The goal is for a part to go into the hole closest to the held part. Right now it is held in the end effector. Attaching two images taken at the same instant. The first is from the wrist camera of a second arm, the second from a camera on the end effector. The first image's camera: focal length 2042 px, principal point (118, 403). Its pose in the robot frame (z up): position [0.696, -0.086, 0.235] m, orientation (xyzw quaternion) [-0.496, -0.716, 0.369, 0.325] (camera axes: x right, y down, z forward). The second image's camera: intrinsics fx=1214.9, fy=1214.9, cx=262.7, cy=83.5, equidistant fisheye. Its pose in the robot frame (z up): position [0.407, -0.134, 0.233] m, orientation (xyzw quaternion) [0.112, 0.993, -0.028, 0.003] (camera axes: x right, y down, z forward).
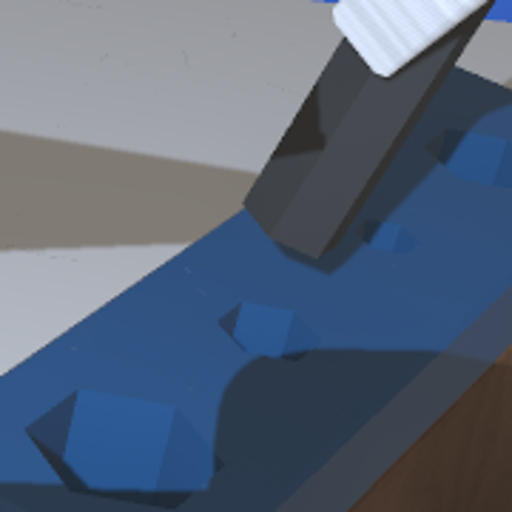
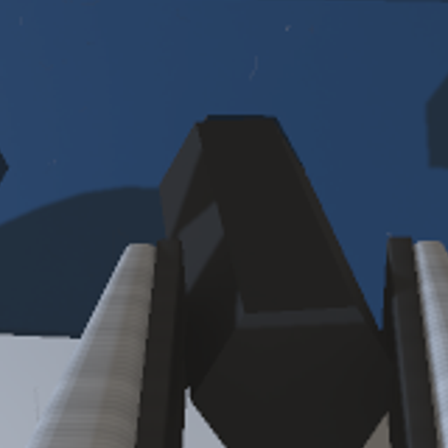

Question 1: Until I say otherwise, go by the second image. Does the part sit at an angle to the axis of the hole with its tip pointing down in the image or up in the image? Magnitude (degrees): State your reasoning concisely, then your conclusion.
Tip at (234, 182)
30 mm back along its center line: (271, 303)
If it were straight, that would be at (221, 228)
The difference has a component of 76.8 px down in the image
At about 11.14 px/mm, that's 76.8 / 11.14 = 6.9 mm
Its back end leans asin(6.9 / 30) = 13° that way, so its tip points up in the image
=> Up, 13°
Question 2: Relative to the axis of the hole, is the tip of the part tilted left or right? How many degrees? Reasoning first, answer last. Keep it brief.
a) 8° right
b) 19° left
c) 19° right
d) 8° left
Tip at (234, 182)
30 mm back along its center line: (271, 303)
If it were straight, that would be at (221, 228)
The difference has a component of 49.7 px right
At about 11.41 px/mm, that's 49.7 / 11.41 = 4.4 mm
Its back end leans asin(4.4 / 30) = 8° that way, so its tip points left
=> d
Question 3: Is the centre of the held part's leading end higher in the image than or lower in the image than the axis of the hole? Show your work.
Tip at (234, 182), hole at (240, 173)
Gap along the axis ≈ 19.1 mm
Pushed straight in, it lands at (240, 162)
Its miss has a component of 11.6 px up in the image
Scale that way ≈ 7.82 px/mm
Offset = 11.6 / 7.82 = 1.5 mm
=> Higher
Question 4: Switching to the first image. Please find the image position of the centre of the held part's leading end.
(289, 224)
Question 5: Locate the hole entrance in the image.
(269, 331)
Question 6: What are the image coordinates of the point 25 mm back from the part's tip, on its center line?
(372, 92)
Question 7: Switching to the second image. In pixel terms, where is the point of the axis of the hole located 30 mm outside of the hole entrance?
(230, 210)
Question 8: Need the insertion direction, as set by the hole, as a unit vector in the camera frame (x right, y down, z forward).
[0.01, -0.05, 1.00]
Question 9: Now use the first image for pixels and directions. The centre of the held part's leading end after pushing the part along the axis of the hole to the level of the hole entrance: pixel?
(261, 327)
